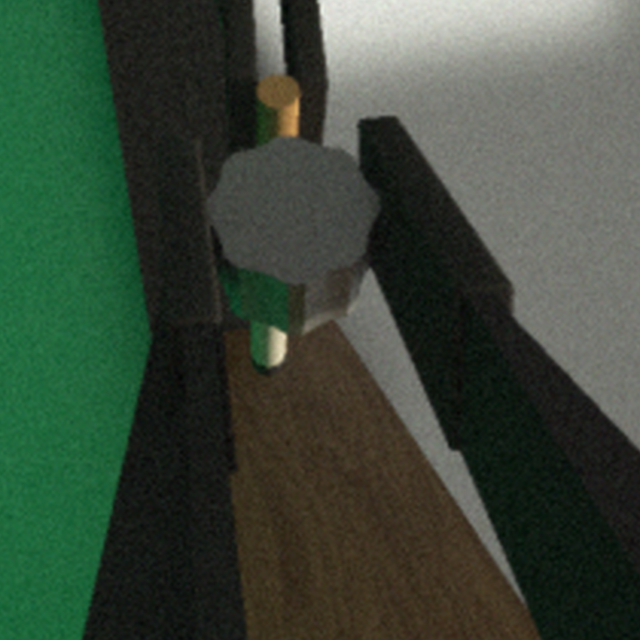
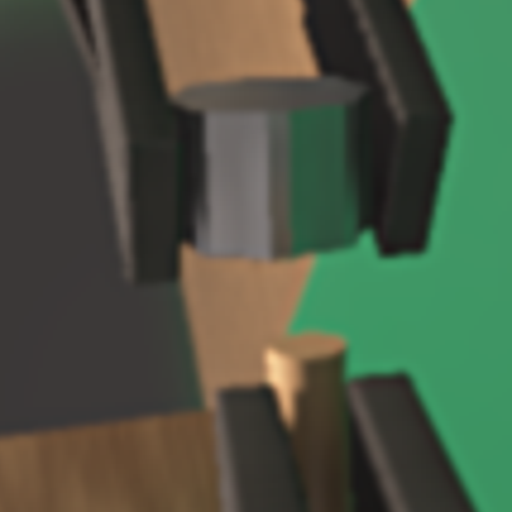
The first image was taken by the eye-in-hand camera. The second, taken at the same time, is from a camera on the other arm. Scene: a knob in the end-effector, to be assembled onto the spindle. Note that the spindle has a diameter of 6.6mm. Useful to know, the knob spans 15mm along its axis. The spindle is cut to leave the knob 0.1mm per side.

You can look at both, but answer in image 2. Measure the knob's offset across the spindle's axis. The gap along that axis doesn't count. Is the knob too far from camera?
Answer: Yes
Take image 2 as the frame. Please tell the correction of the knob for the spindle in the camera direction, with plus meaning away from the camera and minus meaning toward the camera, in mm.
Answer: -31 mm
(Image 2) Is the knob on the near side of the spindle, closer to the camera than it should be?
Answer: No
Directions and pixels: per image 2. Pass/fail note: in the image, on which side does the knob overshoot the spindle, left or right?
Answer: Left
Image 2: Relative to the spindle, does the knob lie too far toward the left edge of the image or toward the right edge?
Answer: It lies too far toward the left edge.
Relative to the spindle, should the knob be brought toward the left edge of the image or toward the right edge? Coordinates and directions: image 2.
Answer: It should be brought toward the right edge.
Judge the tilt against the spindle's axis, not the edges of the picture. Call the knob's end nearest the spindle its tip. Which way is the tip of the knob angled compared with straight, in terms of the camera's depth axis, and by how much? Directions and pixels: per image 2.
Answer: Away from the camera, 2°
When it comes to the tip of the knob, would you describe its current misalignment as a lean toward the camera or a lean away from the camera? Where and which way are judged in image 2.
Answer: Away
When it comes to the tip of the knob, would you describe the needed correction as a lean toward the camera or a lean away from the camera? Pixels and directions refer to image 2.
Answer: Toward
